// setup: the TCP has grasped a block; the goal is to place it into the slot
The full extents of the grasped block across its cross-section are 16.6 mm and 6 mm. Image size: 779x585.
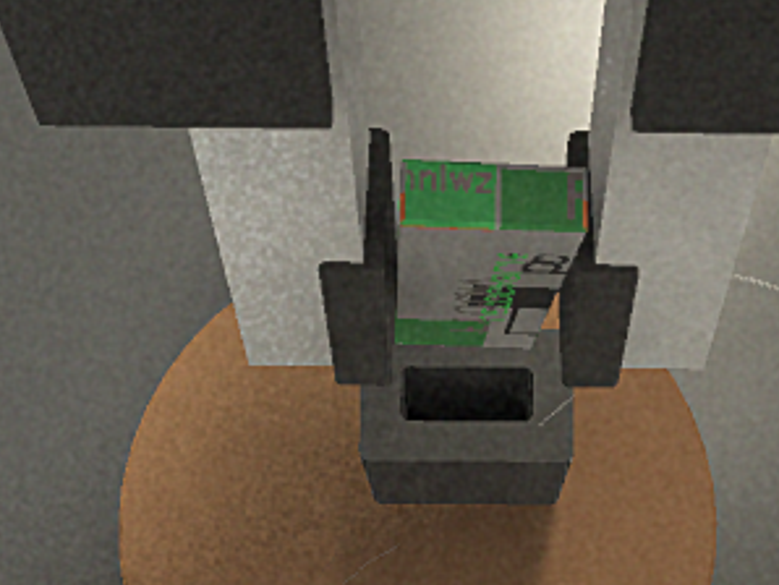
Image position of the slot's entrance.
(466, 394)

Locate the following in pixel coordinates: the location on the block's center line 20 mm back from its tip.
(477, 266)

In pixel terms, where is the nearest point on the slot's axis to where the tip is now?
(467, 330)

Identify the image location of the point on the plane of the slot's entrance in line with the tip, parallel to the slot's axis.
(463, 387)

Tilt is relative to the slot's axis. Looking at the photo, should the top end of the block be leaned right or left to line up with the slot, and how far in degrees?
Left, 4°

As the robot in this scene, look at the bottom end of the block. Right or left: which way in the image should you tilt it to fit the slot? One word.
right

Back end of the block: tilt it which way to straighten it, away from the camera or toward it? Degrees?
Away from the camera, 5°

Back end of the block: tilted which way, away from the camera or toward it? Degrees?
Toward the camera, 5°

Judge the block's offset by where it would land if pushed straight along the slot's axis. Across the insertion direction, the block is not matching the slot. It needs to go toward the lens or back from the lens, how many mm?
Toward the lens, 1.0 mm.

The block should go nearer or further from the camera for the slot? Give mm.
Nearer, 1.0 mm.
